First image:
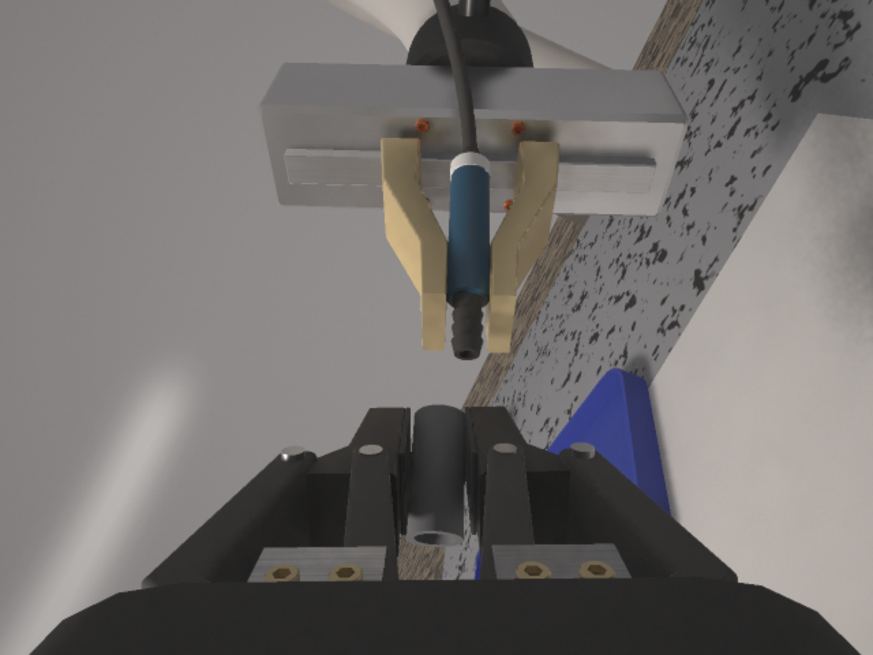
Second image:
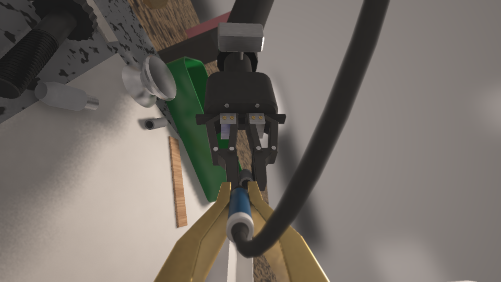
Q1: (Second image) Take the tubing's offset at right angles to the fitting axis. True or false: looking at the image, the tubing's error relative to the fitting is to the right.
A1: True
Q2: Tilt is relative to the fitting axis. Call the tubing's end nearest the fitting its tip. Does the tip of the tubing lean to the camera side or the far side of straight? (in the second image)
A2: It leans to the far side, by 4°.
